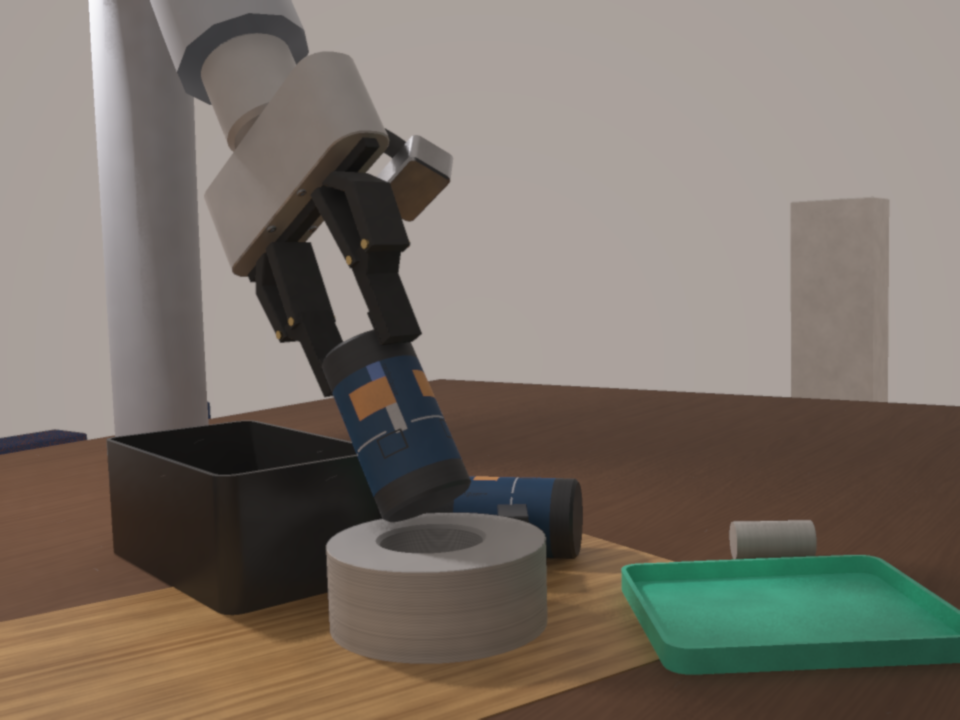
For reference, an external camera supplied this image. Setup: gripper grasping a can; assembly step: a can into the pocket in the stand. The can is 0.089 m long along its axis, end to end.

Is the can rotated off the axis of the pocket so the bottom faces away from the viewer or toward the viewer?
toward

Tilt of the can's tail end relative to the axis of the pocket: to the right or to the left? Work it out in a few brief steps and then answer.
Bottom at [428, 503]
50 mm back along its center line: [391, 414]
If it were straight, that would be at [425, 404]
The difference has a component of 34.7 px to the left
At about 1.99 px/mm, that's 34.7 / 1.99 = 17.4 mm
Its tail end leans asin(17.4 / 50) = 20° that way, so its bottom points to the right
Answer: left

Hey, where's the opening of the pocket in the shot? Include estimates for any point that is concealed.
[431, 537]

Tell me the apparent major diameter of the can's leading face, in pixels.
88

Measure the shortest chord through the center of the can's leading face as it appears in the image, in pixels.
16

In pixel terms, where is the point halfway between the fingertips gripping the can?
[371, 366]

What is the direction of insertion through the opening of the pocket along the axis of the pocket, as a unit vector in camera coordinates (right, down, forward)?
[0.03, 1.00, 0.09]

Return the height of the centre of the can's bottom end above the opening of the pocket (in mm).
17.3

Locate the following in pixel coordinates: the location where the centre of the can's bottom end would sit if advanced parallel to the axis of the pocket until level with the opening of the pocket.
[430, 537]

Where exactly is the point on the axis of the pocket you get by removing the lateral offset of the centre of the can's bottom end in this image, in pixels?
[430, 503]
